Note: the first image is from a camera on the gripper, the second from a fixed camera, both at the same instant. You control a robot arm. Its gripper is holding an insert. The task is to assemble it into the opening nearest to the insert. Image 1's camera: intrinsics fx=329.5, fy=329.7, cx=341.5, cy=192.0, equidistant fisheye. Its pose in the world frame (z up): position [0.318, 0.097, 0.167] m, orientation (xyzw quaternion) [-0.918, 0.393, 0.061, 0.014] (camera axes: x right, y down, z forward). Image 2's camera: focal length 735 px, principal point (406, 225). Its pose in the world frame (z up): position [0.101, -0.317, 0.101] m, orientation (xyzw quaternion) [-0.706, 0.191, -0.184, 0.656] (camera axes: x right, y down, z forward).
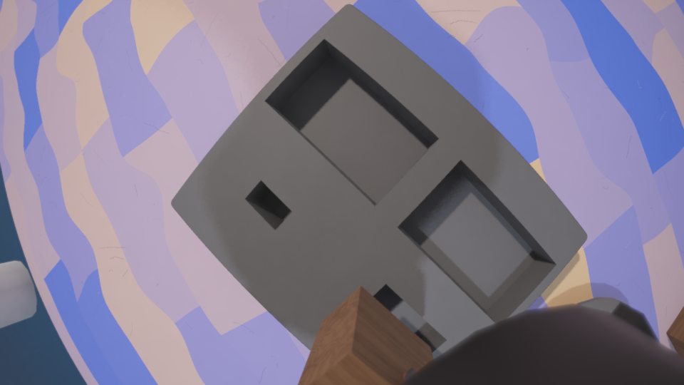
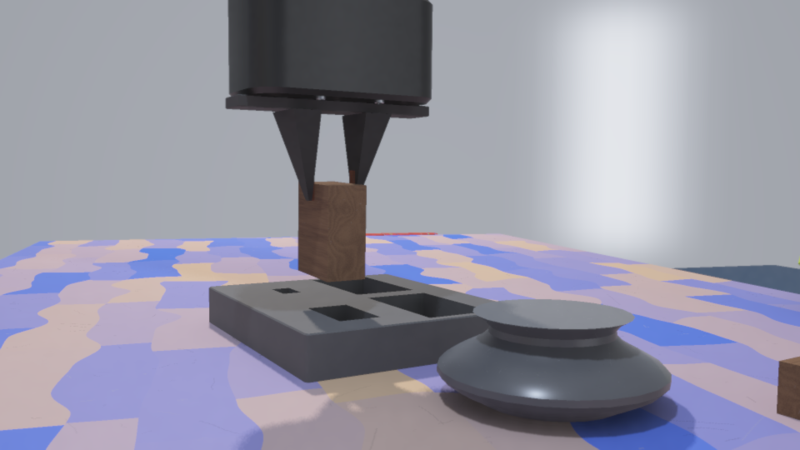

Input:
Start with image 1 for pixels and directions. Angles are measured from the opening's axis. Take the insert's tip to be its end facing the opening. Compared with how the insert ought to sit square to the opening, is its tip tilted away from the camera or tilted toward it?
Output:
Toward it
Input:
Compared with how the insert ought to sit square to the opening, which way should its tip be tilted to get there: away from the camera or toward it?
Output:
Away from the camera
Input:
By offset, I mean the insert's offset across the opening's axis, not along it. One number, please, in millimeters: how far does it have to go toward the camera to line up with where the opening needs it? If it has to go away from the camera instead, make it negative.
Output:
-7.2 mm
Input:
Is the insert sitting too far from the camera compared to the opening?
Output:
No
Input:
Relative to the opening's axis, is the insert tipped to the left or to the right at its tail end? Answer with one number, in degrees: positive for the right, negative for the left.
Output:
1
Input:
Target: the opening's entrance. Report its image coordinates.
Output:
(398, 330)
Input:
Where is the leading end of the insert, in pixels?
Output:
(376, 335)
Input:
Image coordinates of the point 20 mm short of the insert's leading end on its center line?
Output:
(376, 361)
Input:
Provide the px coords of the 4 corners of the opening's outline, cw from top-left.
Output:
(348, 318), (385, 283), (446, 340), (409, 371)
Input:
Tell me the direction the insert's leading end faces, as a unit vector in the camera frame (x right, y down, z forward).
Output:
[0.10, -0.05, 0.99]
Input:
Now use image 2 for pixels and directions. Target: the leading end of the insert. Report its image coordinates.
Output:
(330, 274)
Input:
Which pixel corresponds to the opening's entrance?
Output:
(343, 312)
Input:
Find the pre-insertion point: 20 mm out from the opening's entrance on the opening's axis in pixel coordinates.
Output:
(343, 276)
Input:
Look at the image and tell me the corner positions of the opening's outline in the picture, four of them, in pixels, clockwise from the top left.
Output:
(307, 308), (346, 304), (380, 317), (339, 321)
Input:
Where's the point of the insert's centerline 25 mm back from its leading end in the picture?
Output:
(331, 230)
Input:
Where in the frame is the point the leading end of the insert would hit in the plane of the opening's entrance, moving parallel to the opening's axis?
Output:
(330, 309)
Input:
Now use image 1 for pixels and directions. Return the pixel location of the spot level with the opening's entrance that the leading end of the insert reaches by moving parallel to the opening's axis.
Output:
(377, 317)
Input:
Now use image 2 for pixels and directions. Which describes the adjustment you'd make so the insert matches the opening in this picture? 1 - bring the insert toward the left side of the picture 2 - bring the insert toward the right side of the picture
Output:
2
